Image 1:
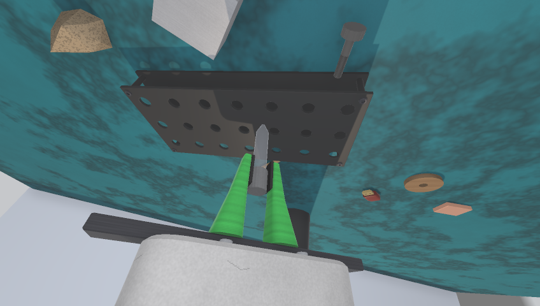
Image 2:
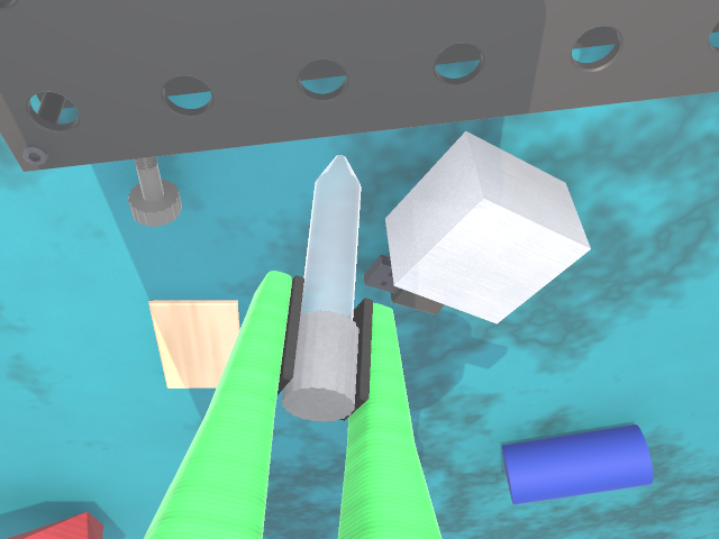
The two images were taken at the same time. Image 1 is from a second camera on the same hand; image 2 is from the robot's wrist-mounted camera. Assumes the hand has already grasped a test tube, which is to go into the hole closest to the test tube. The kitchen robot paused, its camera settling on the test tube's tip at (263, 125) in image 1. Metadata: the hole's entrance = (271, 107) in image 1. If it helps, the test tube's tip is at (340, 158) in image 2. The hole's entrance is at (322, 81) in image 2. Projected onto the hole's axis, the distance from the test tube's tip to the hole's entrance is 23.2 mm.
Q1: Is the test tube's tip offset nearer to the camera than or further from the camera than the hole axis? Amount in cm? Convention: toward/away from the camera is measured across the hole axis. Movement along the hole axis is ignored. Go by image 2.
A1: 0.24 cm further
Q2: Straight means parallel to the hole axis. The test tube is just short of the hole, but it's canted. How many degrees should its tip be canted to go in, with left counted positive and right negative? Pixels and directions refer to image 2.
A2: +7°
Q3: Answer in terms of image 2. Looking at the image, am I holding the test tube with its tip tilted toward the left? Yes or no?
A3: No
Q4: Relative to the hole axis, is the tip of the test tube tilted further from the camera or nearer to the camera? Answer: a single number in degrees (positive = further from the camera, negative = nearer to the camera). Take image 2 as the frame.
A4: -2
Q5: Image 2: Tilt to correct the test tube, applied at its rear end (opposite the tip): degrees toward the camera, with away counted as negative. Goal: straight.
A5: 2°
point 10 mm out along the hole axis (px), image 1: (269, 115)
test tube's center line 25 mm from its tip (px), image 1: (260, 151)
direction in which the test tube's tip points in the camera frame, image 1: [0.05, -0.79, 0.62]
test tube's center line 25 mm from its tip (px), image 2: (331, 255)
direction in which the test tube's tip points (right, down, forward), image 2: [0.05, -0.79, 0.62]
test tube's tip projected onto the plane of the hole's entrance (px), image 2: (334, 90)
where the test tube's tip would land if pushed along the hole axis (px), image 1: (268, 104)
